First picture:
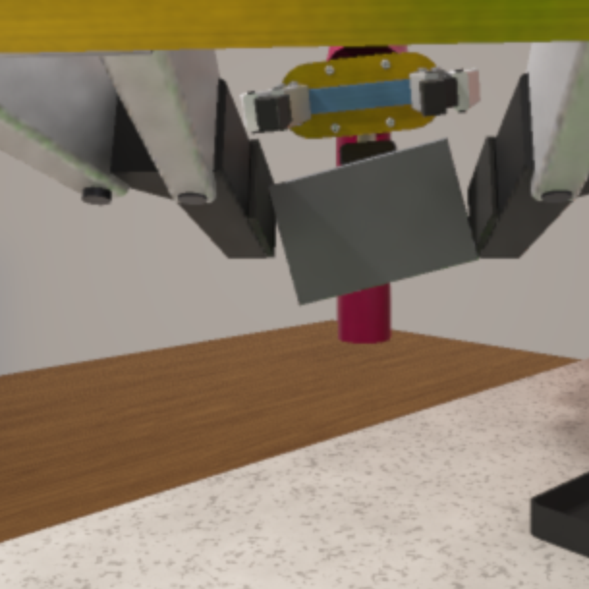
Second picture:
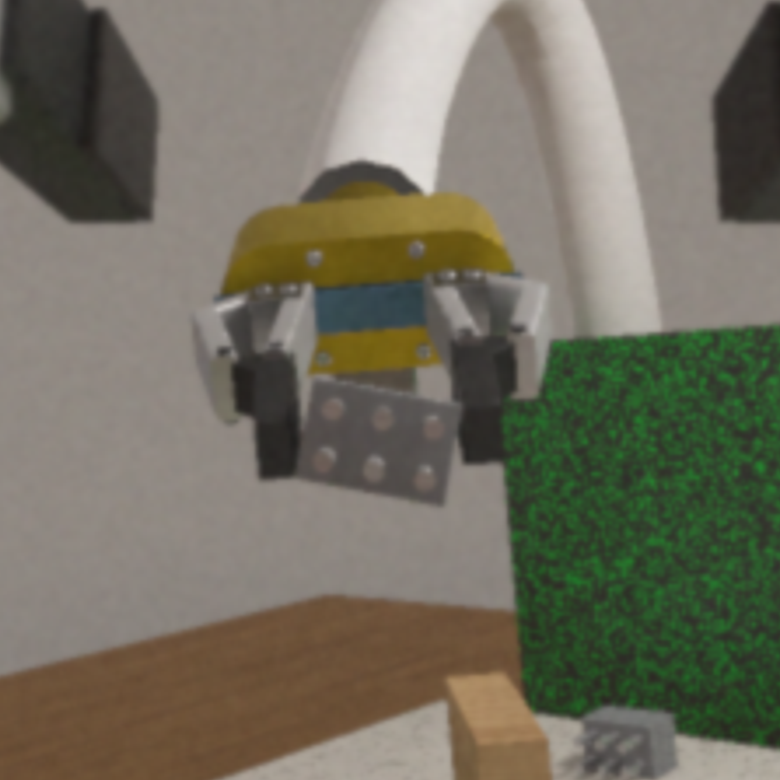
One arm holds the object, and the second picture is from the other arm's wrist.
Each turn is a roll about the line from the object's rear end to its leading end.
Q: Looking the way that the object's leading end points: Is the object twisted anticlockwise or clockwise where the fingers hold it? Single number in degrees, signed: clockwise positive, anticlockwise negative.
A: -14.7
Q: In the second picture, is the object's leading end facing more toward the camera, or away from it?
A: toward
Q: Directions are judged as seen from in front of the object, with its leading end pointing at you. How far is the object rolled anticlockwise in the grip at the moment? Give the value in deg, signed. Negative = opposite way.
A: -14.7
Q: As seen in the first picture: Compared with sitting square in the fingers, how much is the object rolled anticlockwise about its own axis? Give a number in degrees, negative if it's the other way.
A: 14.7
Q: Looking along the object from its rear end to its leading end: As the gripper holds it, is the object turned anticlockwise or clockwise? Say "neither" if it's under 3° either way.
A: anticlockwise
